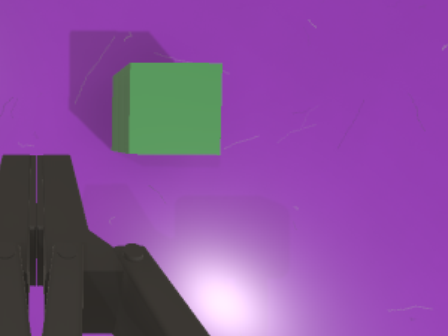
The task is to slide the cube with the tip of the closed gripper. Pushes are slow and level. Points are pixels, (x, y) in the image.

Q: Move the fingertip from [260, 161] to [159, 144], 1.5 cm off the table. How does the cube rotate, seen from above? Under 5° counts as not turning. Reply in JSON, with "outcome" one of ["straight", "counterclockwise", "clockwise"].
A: {"outcome": "clockwise"}
